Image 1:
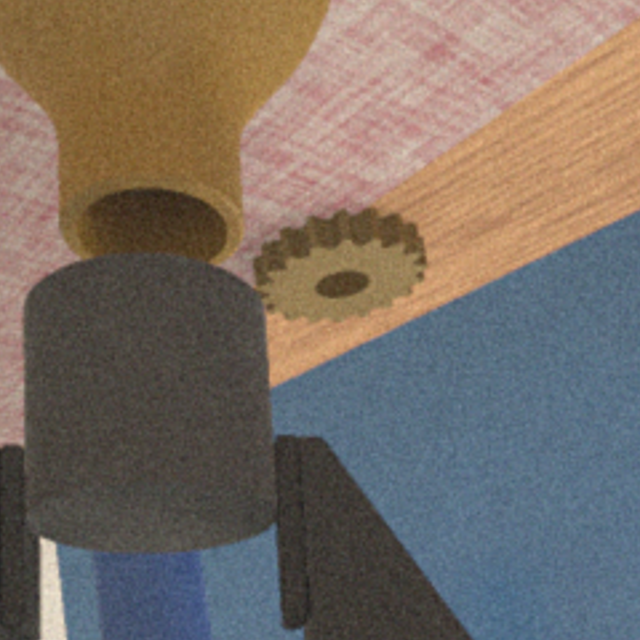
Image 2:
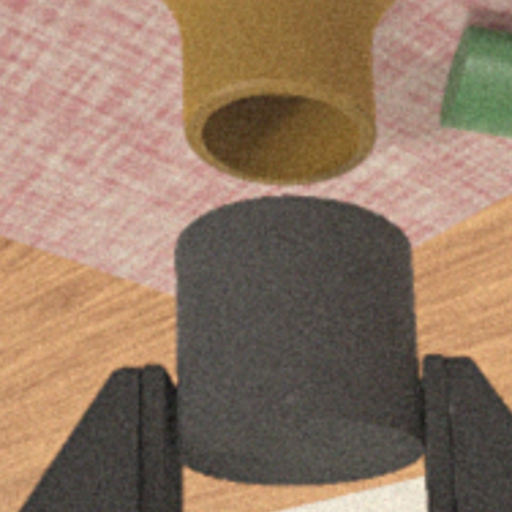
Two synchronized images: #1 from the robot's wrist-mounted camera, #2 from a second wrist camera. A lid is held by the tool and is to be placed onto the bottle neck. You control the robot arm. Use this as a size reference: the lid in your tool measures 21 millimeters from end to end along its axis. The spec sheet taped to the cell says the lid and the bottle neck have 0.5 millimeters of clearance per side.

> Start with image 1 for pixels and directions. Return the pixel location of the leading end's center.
(146, 315)

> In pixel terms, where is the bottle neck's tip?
(153, 234)

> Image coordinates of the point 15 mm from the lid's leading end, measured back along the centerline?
(152, 464)

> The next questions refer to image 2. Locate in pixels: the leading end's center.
(295, 253)

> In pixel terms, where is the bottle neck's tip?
(281, 139)

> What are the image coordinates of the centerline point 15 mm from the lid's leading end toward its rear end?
(301, 399)

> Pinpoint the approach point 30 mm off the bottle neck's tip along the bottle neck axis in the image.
(293, 439)

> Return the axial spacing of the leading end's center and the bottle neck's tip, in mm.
10.5

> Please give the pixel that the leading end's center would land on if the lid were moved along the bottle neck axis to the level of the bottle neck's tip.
(291, 155)

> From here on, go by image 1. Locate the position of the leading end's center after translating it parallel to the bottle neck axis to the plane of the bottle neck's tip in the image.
(143, 217)

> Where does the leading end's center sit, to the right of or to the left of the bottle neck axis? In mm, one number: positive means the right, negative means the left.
-0.9

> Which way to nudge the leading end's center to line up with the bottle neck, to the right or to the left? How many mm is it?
0.9 mm right

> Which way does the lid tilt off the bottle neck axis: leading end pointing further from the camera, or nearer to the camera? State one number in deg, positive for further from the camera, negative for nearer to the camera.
-1

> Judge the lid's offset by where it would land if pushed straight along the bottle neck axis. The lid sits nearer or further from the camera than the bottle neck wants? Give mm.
Nearer, 2.8 mm.

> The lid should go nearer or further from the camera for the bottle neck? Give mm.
Further, 2.8 mm.

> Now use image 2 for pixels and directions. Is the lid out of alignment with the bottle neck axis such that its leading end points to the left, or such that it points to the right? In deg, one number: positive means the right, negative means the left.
0

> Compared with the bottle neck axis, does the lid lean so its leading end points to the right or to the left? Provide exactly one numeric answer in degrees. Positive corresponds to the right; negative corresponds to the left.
0
